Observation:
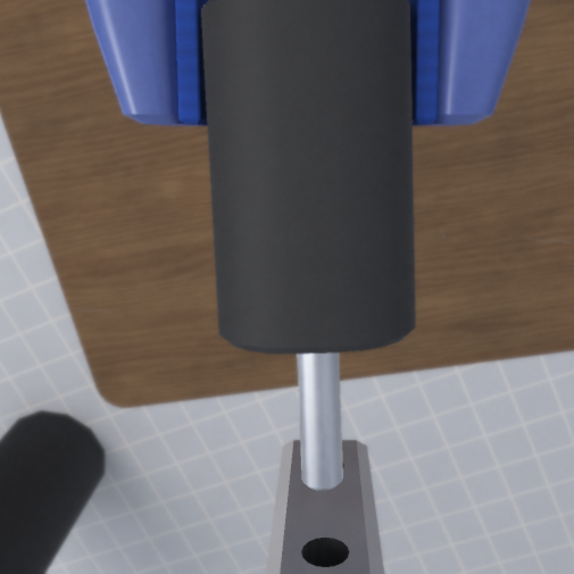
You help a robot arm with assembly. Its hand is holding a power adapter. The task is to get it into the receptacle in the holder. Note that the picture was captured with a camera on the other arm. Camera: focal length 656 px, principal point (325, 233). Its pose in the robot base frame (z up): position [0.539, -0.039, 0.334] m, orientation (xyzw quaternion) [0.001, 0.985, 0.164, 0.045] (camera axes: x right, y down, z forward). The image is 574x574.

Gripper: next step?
It's lined up and straight, so push it straight in.
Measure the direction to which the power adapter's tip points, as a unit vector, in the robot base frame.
[-0.04, 0.98, 0.20]
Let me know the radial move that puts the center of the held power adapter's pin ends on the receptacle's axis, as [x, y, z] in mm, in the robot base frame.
[-0.3, 0.0, -0.1]
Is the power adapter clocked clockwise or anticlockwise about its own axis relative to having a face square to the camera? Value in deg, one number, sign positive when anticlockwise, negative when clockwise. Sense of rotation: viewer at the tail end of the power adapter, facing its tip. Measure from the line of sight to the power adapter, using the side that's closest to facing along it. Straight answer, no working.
-1.1
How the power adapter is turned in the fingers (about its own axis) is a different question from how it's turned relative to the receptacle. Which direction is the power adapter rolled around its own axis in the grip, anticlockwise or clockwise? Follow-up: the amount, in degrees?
0.0°
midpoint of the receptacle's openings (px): (325, 503)
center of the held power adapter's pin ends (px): (323, 443)
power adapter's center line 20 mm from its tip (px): (317, 280)
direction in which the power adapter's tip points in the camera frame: [0.03, 0.99, 0.12]
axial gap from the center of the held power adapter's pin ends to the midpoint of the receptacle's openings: 7.9 mm
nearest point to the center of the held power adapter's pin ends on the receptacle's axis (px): (325, 442)
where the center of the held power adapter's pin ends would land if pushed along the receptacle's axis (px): (323, 503)
